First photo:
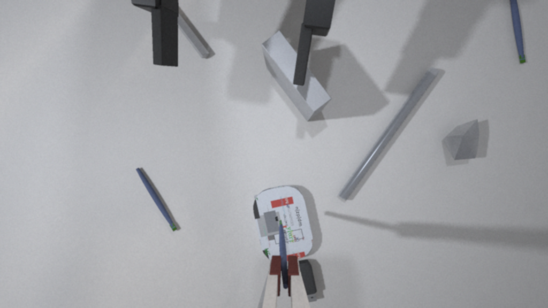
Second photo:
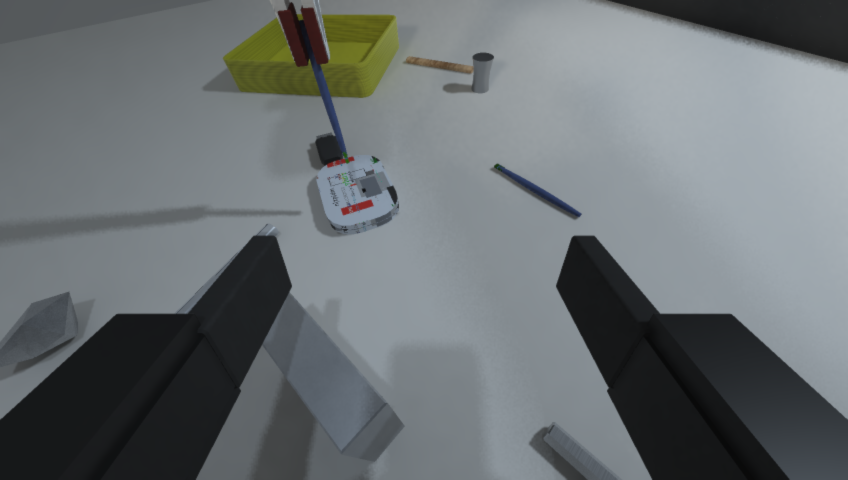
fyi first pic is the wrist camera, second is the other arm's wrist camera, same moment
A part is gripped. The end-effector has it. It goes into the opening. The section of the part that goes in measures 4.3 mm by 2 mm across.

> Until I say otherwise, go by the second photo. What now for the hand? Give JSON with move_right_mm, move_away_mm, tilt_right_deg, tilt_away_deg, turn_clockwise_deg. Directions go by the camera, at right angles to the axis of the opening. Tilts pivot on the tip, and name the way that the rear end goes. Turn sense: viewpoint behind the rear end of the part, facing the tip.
{"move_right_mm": 5.3, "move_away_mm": 4.8, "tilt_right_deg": 1, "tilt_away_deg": -12, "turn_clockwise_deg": 0}
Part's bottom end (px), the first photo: (280, 222)
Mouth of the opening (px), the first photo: (276, 218)
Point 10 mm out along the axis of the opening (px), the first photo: (276, 221)
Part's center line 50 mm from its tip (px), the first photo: (283, 259)
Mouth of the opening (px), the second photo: (364, 190)
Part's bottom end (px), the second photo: (347, 162)
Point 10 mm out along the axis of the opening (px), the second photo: (361, 179)
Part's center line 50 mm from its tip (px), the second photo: (319, 74)
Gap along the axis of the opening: 30 mm
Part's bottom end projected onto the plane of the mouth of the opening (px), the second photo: (357, 196)
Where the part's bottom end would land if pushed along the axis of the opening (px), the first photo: (281, 213)
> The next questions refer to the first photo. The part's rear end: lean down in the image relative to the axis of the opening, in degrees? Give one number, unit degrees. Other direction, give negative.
11
